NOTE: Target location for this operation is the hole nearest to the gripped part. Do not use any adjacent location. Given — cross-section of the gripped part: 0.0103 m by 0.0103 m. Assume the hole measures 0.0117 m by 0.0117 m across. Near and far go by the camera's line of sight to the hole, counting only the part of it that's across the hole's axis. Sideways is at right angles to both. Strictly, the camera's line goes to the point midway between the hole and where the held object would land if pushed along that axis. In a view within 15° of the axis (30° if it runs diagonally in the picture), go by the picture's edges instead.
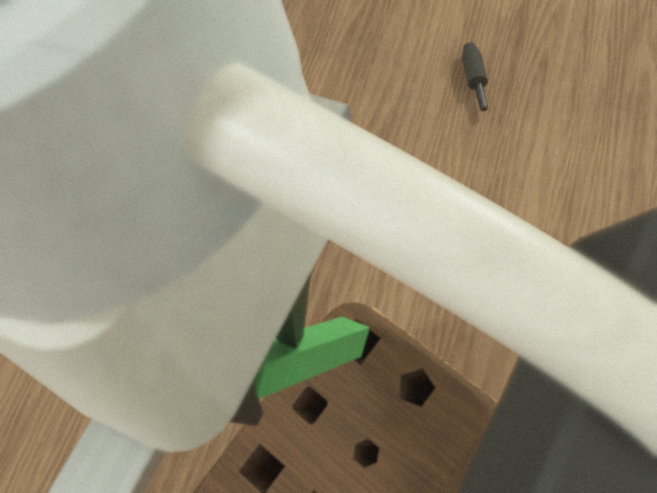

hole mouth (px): (357, 341)
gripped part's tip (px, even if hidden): (351, 336)
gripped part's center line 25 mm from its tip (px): (321, 347)
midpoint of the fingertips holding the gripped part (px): (271, 377)
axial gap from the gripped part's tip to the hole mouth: 8.7 mm
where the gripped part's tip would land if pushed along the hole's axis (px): (359, 340)
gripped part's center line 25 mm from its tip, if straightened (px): (329, 324)
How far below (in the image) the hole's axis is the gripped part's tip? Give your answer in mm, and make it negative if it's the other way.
-0.6
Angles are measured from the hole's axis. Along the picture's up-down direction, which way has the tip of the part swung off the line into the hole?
Upward
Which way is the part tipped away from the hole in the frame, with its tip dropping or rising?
rising
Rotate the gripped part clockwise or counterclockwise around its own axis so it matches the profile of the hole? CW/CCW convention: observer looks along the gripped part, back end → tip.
clockwise
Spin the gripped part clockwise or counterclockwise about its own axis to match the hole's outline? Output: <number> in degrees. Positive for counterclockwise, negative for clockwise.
-16
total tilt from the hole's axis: 17°
